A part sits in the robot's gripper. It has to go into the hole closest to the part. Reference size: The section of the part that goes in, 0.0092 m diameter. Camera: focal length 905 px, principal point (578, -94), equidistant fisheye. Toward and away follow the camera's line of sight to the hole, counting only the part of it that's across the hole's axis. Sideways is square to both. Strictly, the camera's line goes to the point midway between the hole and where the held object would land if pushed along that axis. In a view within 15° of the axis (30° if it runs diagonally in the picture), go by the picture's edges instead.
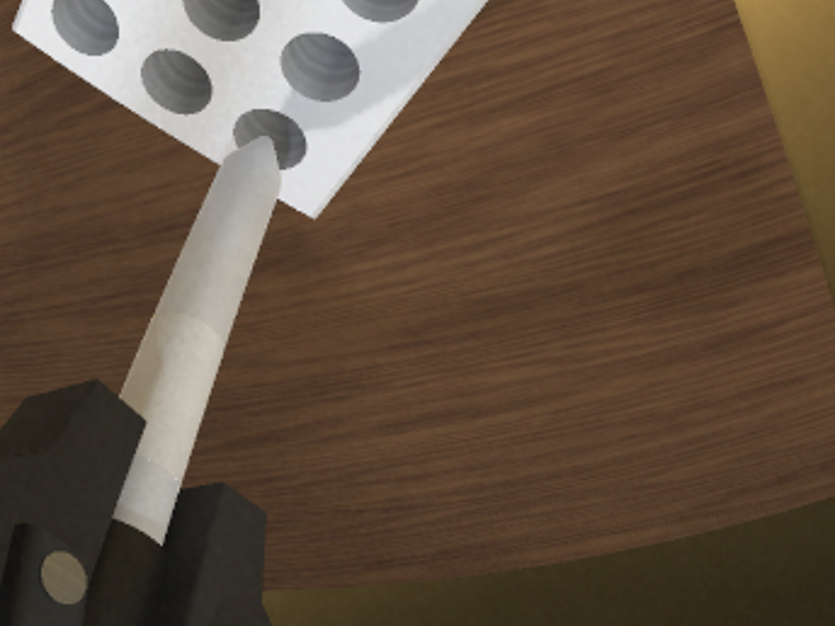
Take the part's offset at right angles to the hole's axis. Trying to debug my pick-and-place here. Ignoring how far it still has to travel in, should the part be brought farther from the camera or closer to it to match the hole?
Farther
